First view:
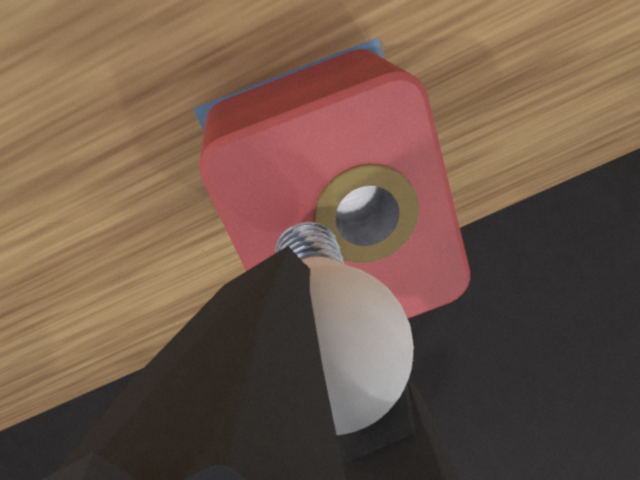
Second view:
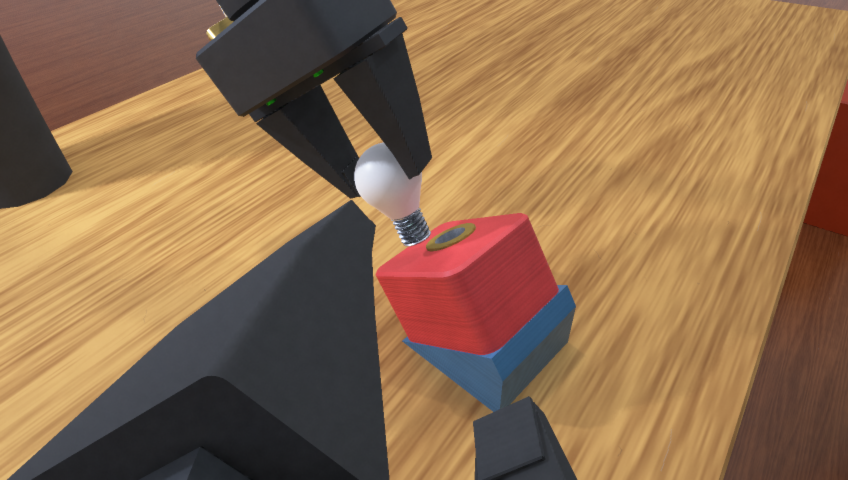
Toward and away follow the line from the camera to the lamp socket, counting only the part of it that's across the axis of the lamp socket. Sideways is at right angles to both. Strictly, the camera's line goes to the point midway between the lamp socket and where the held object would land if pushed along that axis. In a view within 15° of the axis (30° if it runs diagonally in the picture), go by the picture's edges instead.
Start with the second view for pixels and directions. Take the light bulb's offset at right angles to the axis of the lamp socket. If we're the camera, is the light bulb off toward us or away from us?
toward us
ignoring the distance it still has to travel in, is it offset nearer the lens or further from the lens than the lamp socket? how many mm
nearer the lens, 8.6 mm
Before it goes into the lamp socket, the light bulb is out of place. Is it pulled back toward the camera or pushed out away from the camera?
Pulled back
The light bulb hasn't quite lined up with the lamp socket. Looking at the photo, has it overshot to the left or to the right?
It has overshot to the left.
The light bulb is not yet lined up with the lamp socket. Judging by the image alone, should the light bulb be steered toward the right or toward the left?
Toward the right
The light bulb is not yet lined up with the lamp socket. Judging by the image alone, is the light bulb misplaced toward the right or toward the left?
Toward the left
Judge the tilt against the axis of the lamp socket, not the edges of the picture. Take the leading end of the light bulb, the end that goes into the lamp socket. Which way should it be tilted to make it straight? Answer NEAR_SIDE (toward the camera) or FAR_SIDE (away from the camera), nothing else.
NEAR_SIDE
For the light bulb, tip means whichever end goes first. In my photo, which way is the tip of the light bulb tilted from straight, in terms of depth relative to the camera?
Away from the camera
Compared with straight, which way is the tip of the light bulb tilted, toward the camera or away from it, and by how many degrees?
Away from the camera, 6.3°
